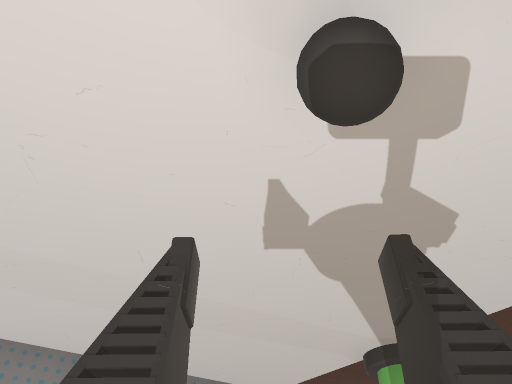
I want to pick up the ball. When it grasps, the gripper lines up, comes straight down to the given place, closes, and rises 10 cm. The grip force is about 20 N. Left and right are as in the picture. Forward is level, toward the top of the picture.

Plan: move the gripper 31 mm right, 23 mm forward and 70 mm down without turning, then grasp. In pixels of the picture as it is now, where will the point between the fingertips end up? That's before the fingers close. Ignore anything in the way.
[356, 79]

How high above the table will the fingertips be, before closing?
27 mm

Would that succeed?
Yes.
